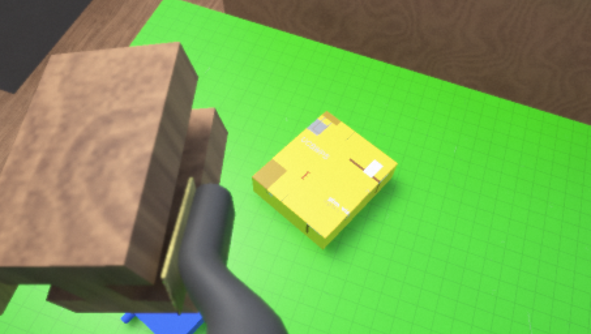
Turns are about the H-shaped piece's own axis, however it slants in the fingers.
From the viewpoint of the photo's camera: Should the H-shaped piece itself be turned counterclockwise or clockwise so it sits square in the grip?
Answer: Clockwise

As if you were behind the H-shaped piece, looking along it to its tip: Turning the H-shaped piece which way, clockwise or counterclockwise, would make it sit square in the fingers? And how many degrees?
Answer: Clockwise, 9°

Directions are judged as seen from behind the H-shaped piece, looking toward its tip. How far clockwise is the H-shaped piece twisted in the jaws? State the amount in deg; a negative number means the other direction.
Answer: -9

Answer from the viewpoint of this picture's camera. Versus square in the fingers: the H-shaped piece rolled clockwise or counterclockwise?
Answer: Counterclockwise
